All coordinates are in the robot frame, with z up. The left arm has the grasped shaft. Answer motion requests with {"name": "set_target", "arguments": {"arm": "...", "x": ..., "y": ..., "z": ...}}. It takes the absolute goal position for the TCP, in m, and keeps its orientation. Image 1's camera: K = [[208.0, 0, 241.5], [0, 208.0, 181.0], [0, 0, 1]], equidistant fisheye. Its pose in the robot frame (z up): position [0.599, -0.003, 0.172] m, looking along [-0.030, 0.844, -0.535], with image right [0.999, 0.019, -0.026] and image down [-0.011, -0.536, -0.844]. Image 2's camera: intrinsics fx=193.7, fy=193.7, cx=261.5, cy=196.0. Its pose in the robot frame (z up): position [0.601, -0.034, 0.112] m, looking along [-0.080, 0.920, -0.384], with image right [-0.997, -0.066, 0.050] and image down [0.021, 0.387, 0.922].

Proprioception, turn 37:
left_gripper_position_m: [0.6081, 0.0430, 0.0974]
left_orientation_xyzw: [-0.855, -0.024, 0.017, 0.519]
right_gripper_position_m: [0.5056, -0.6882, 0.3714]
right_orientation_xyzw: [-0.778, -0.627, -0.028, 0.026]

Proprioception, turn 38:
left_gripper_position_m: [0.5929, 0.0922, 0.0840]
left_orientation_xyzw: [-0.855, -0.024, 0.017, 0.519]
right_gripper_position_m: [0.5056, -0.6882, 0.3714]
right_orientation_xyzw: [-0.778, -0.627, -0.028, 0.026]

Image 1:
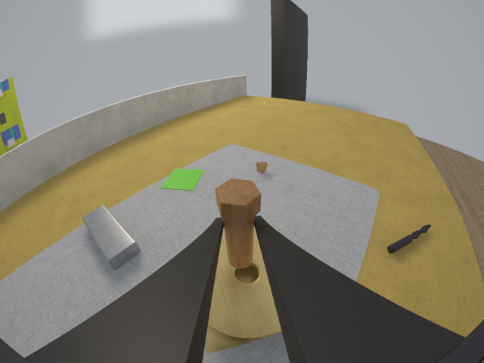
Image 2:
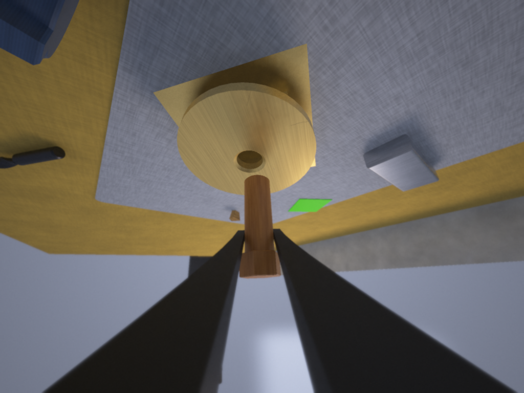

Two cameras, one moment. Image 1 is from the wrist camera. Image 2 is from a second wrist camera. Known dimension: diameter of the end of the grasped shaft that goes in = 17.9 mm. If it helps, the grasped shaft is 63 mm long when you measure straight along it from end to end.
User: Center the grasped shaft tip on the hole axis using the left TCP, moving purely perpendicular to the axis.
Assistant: {"name": "set_target", "arguments": {"arm": "left", "x": 0.5985, "y": 0.0881, "z": 0.0828}}
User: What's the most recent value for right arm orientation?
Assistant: [-0.778, -0.627, -0.028, 0.026]
